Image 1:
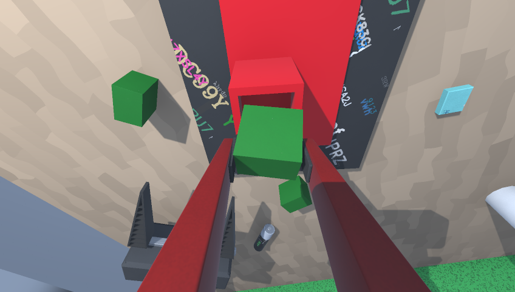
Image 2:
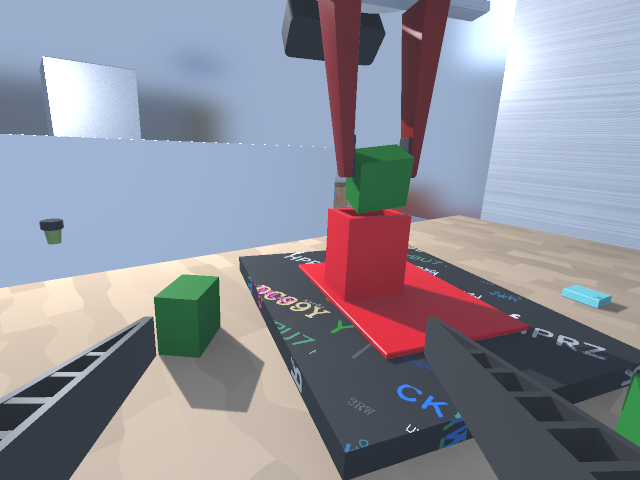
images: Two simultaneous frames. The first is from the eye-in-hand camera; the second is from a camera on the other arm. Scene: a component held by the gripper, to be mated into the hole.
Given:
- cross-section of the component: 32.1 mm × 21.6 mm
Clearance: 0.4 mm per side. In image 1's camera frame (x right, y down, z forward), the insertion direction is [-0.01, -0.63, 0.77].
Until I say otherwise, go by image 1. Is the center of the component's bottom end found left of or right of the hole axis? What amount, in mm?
Right, 2.7 mm

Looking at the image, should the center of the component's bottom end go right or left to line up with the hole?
Left

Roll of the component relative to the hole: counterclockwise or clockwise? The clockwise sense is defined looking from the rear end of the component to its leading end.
Clockwise

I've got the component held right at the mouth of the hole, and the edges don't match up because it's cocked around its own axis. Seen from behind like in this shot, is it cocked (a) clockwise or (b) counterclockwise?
a

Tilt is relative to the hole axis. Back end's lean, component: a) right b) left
b

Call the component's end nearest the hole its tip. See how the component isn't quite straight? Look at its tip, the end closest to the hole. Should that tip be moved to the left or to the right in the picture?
Left

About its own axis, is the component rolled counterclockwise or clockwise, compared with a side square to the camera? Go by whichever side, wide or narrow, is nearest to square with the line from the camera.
Counterclockwise

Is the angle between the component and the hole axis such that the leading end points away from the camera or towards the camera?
Towards
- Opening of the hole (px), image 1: [266, 111]
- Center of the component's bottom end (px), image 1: [272, 119]
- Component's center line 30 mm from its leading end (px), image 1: [266, 165]
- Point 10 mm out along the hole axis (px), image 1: [267, 119]
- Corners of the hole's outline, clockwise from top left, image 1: [237, 95], [294, 92], [293, 125], [242, 128]
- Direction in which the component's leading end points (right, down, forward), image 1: [0.13, -0.85, 0.52]
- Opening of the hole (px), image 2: [368, 212]
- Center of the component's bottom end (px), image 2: [374, 201]
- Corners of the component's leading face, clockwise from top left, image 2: [345, 197], [390, 190], [405, 206], [357, 213]
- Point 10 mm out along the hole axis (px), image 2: [369, 196]
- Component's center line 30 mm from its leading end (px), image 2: [380, 156]
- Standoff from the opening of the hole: 7.2 mm
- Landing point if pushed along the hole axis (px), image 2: [373, 212]
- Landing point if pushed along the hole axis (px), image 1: [271, 113]
